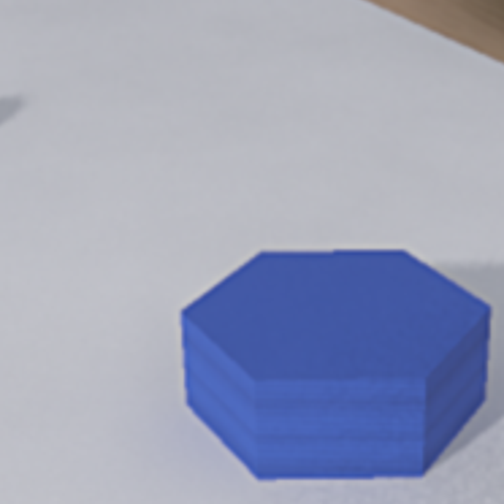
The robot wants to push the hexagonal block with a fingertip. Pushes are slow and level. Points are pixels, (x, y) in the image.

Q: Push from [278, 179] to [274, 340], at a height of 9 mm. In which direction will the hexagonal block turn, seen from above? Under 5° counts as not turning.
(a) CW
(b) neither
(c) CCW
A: c
